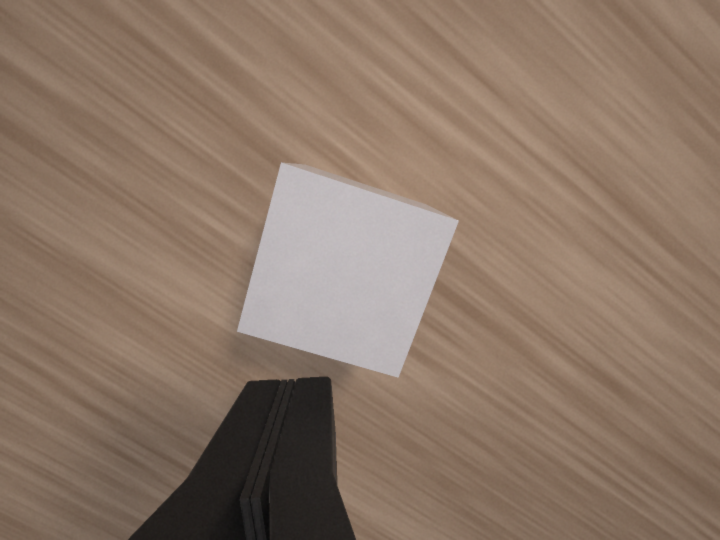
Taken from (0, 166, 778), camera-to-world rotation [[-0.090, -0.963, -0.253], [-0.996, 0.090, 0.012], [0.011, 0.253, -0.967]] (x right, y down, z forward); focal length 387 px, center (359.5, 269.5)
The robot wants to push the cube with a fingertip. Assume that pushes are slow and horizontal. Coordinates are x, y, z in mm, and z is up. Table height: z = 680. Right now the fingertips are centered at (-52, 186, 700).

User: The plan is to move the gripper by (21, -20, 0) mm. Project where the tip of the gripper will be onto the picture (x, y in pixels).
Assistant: (371, 317)

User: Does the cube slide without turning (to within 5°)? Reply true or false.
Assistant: false
